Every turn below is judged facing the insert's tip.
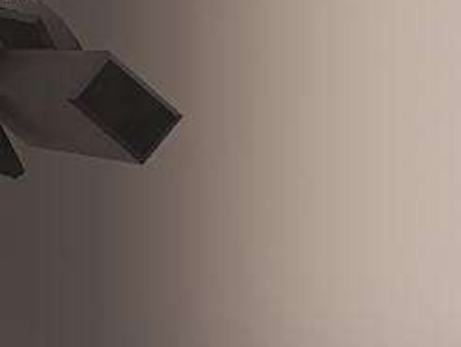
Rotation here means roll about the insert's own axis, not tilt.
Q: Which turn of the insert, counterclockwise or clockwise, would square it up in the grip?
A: Clockwise

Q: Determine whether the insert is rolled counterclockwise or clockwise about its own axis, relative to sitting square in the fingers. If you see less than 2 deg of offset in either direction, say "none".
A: Counterclockwise
